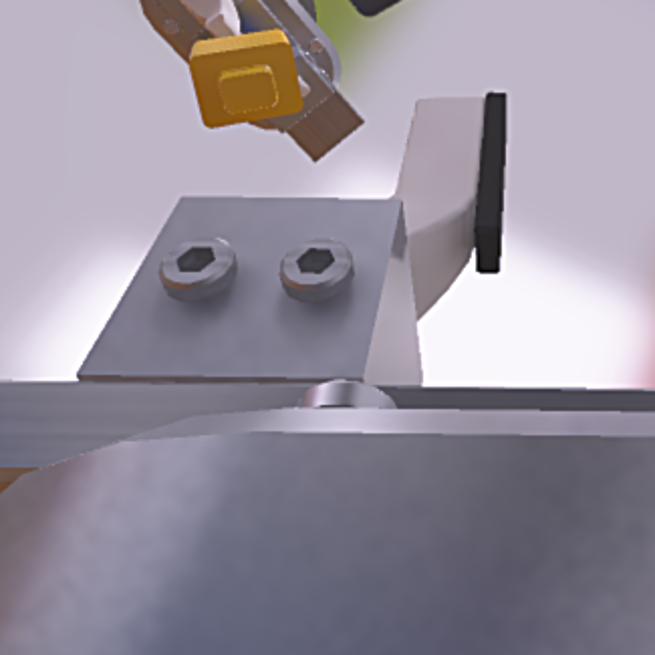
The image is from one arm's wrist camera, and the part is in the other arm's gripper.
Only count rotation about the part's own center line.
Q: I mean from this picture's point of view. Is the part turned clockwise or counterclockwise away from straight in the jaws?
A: Clockwise
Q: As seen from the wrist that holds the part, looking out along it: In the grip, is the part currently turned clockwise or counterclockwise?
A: Counterclockwise
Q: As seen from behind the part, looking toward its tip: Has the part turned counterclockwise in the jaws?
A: Yes
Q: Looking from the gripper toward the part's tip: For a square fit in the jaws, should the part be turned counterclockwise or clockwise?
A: Clockwise
